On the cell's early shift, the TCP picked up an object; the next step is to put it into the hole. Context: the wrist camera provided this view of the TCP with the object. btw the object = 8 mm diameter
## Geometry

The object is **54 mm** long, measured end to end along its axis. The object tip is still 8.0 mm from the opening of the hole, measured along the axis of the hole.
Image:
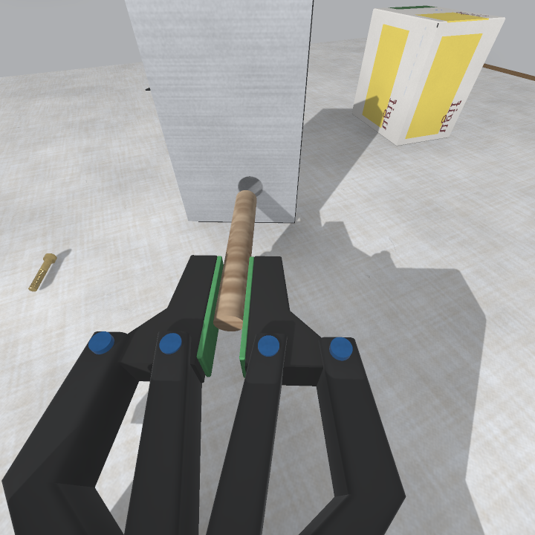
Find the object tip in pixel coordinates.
(246, 199)

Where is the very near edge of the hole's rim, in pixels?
(252, 177)

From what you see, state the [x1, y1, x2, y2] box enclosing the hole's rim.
[238, 177, 262, 198]

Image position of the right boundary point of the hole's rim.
(262, 189)

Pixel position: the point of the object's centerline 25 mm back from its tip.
(240, 244)

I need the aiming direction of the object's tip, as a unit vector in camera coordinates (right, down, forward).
[0.03, -0.75, 0.66]

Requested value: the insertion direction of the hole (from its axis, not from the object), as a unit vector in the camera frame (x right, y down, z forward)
[0.03, -0.75, 0.66]

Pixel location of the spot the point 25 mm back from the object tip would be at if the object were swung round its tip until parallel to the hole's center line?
(240, 244)

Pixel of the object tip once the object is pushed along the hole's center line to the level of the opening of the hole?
(248, 187)

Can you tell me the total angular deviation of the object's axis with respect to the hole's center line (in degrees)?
0.0°
